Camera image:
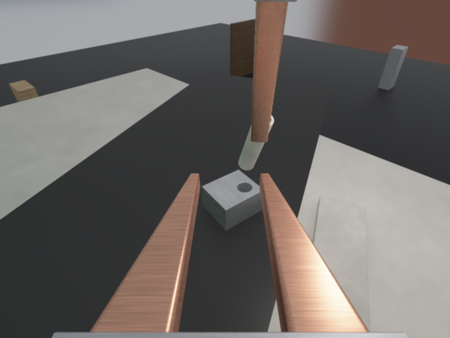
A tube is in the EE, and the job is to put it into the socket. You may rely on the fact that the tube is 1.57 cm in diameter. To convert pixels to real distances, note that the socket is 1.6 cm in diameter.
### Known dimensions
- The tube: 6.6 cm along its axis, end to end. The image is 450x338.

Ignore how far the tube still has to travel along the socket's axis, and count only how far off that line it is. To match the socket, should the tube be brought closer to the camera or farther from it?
Farther
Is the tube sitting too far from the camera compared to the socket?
No
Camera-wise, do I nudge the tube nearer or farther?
farther
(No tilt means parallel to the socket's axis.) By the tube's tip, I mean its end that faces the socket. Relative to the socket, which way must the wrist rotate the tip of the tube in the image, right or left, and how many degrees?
Right, 11 degrees
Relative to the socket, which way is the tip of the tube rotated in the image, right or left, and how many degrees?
Left, 11 degrees
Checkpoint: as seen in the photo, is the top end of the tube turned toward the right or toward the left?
right
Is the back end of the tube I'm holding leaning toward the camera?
Yes.
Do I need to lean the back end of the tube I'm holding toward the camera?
No.
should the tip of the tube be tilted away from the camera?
no
